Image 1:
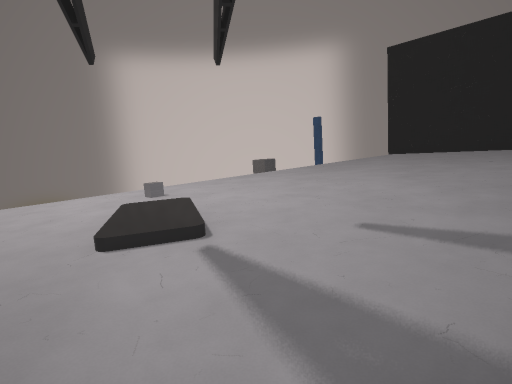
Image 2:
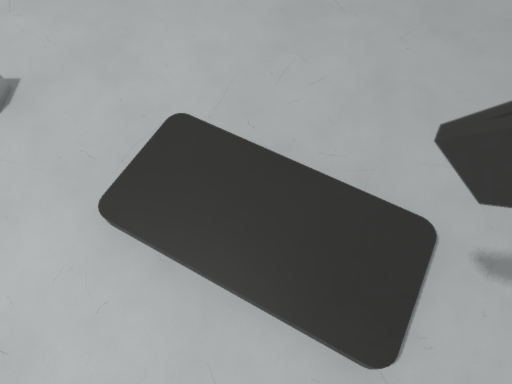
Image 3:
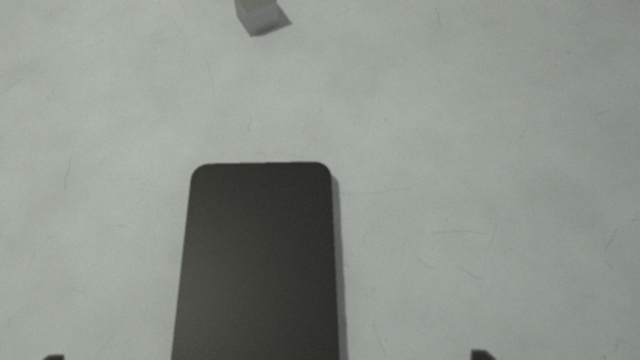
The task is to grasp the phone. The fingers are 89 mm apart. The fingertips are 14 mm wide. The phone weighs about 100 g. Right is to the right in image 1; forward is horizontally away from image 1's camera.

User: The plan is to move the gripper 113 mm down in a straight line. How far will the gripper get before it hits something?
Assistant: All the way
